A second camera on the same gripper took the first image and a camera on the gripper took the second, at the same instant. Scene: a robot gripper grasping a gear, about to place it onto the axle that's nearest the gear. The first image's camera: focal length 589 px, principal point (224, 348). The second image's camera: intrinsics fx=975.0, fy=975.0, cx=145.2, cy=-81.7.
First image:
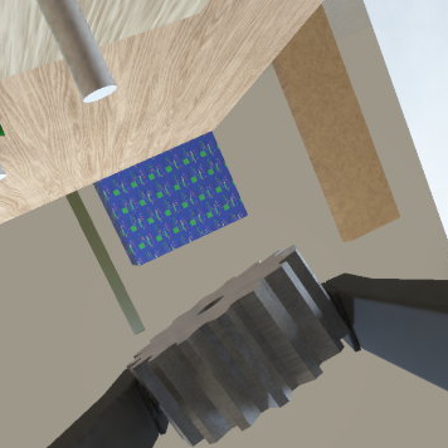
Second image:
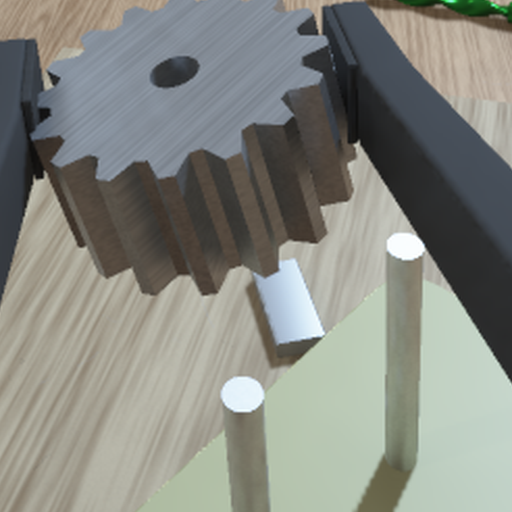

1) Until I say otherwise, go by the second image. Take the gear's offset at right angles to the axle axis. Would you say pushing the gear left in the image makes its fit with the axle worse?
Yes
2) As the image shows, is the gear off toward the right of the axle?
No
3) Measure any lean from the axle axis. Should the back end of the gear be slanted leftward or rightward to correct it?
It should be slanted rightward.
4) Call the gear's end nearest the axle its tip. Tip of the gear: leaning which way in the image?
Right
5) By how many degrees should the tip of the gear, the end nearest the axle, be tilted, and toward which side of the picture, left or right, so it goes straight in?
11.2° to the left
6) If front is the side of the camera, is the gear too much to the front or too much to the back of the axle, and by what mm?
Too much to the front, 1 mm.
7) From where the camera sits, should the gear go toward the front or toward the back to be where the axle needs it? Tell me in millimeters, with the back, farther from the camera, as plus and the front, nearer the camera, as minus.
+1 mm
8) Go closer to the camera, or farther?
Farther.
